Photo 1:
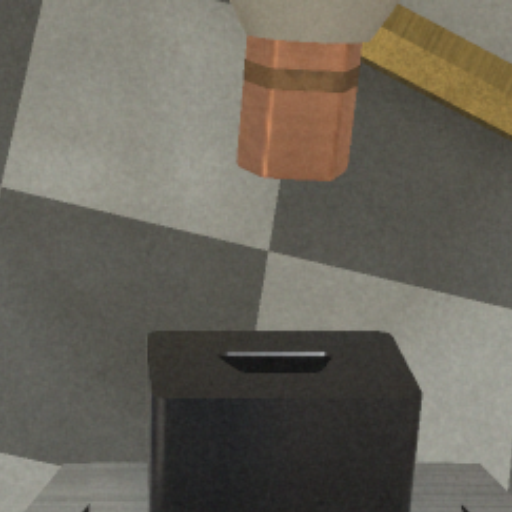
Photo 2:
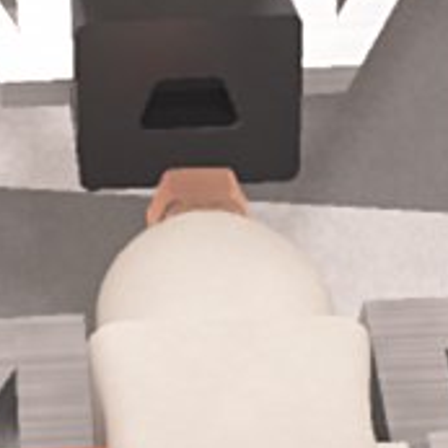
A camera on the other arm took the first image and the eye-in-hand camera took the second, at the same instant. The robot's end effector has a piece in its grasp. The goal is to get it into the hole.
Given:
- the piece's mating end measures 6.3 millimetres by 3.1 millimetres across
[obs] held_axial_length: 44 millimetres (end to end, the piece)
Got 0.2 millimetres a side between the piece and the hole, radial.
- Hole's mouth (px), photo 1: [277, 362]
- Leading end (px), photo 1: [293, 173]
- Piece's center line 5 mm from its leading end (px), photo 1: [303, 80]
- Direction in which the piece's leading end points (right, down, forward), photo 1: [-0.05, 0.88, 0.47]
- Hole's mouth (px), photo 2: [189, 104]
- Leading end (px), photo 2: [198, 190]
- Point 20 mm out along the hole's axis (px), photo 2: [224, 233]
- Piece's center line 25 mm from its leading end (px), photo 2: [225, 392]
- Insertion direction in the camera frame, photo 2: [-0.04, -0.51, 0.86]
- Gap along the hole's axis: 10 mm
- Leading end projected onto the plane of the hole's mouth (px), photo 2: [182, 126]
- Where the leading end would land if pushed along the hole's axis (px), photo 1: [283, 354]

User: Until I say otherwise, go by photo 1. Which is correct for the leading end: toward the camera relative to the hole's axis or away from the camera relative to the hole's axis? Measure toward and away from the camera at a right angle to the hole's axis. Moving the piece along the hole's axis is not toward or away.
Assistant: Away

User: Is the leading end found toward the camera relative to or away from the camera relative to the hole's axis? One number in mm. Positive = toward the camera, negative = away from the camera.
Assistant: -2

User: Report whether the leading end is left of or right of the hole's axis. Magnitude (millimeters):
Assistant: 0 mm

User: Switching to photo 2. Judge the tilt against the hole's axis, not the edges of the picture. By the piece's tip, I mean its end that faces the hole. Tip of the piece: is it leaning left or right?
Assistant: Right.

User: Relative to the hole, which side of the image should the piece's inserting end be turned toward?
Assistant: Left
